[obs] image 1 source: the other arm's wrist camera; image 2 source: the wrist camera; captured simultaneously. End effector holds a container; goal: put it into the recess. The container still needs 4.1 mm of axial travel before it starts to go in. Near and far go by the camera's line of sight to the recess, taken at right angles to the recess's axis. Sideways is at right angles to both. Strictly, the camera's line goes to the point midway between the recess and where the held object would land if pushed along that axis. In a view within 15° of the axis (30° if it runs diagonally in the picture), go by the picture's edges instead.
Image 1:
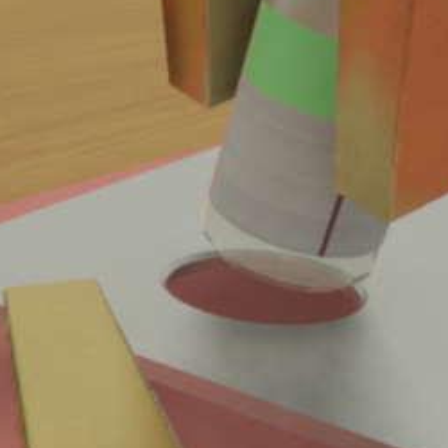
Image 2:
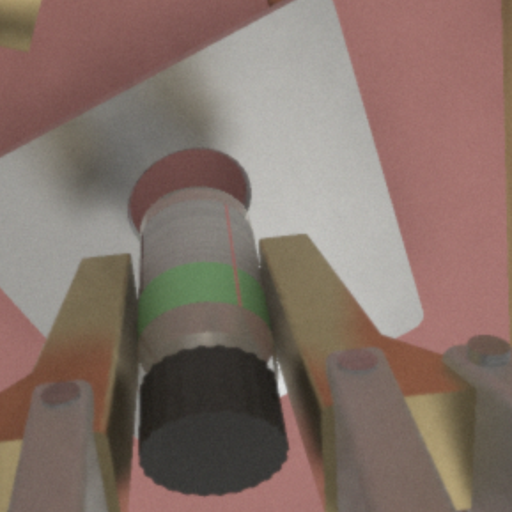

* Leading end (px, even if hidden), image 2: x=195, y=226
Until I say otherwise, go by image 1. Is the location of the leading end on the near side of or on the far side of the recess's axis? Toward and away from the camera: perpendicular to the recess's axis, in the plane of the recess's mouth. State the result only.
Far side
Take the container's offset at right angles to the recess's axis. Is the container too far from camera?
Yes
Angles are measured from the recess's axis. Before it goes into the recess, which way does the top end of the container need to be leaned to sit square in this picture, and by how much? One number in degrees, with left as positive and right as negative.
10°
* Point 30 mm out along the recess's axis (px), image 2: x=231, y=292
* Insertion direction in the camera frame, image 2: [-0.25, -0.55, 0.80]
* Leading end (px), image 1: x=282, y=253
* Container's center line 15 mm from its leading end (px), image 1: x=313, y=156
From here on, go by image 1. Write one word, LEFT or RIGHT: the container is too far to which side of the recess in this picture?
RIGHT
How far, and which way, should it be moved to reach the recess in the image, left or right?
2.3 mm left
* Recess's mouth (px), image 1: x=262, y=284
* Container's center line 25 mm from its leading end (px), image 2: x=202, y=310
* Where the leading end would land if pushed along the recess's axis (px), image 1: x=279, y=281
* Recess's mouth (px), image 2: x=190, y=204
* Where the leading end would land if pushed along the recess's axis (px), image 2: x=191, y=216
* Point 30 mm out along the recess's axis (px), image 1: x=283, y=69
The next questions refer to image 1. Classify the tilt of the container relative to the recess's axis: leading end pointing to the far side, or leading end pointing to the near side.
Far side
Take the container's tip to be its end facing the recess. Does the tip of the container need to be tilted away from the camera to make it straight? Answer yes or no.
no
